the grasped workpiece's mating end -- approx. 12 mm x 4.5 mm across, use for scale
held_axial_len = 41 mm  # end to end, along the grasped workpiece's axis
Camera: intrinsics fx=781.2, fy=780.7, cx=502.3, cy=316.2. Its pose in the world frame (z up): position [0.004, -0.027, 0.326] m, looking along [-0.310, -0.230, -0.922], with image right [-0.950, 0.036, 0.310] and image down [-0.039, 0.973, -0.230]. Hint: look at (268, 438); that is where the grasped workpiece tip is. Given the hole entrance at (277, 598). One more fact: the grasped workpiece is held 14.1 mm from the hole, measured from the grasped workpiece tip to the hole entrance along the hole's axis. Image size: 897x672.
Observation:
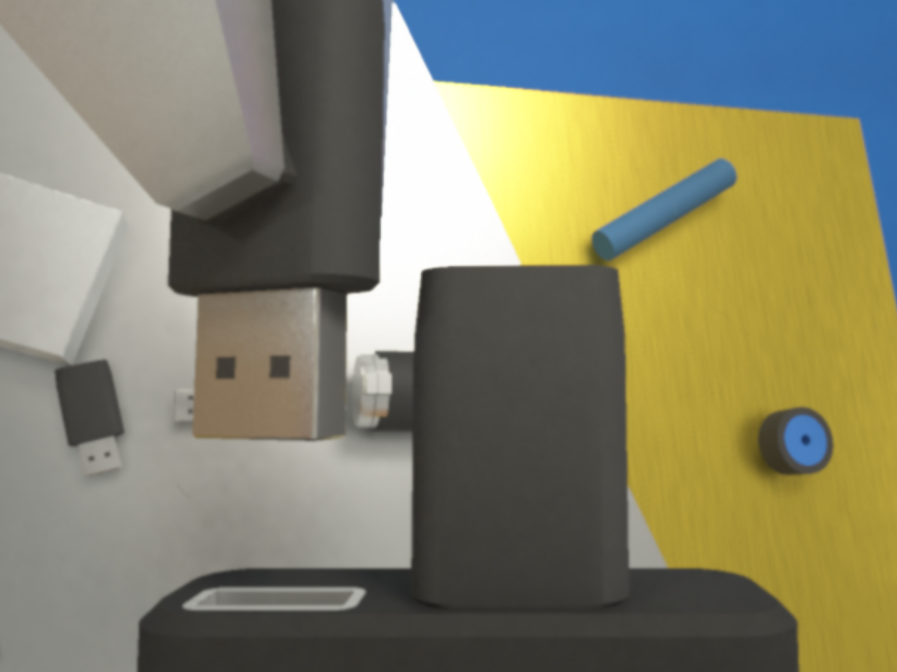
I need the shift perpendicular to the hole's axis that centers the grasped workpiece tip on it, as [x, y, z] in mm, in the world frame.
[-1.3, -0.8, -5.6]

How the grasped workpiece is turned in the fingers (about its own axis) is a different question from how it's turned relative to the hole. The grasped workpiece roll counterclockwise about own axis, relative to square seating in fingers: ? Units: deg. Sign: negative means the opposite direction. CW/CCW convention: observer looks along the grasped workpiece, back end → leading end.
-5

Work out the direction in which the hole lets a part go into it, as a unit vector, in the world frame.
[-0.01, 0.99, -0.14]

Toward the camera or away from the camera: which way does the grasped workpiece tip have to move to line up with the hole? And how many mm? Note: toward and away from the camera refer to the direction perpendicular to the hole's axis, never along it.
Away, 6 mm

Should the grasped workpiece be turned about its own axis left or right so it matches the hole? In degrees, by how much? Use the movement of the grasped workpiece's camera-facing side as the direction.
Right, 21°

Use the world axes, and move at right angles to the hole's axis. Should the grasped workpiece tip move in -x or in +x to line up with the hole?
-x
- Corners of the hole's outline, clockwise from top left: (193, 606), (215, 591), (355, 591), (343, 606)
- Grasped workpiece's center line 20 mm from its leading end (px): (275, 197)
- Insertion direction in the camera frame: [0.00, 1.00, -0.10]
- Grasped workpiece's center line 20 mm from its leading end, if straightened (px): (275, 197)
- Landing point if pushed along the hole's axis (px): (263, 617)
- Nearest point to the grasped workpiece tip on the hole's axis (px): (281, 434)
